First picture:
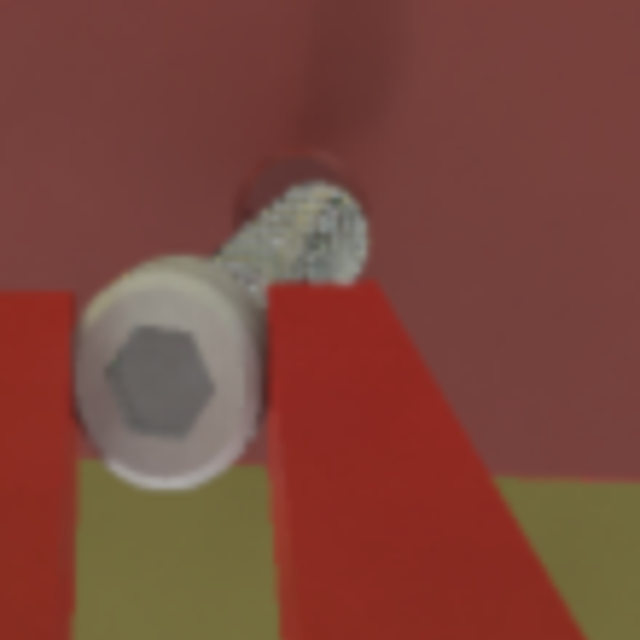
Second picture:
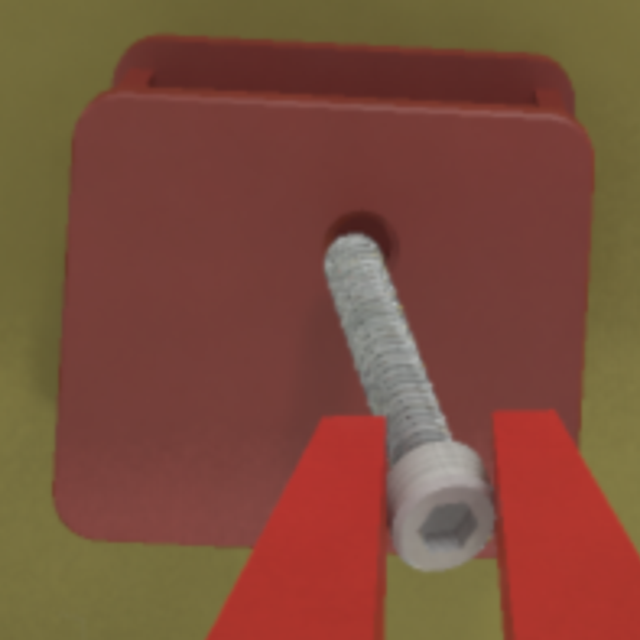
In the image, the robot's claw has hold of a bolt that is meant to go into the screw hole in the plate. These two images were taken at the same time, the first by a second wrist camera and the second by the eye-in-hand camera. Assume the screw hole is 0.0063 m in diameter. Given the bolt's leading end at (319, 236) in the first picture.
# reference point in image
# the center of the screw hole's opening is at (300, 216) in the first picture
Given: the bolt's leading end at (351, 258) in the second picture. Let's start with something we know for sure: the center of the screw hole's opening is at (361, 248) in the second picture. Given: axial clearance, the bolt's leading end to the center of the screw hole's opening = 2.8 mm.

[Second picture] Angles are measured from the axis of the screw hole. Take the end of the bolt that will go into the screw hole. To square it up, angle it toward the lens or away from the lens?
Away from the lens

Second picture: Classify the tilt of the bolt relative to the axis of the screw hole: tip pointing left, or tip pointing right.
left

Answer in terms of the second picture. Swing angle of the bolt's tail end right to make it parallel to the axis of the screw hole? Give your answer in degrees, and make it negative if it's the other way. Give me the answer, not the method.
-15.9
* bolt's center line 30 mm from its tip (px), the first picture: (200, 344)
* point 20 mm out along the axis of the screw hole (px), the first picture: (320, 382)
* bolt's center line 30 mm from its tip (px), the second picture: (423, 458)
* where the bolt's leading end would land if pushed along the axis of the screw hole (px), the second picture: (352, 249)
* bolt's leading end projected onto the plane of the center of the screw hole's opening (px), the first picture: (317, 215)
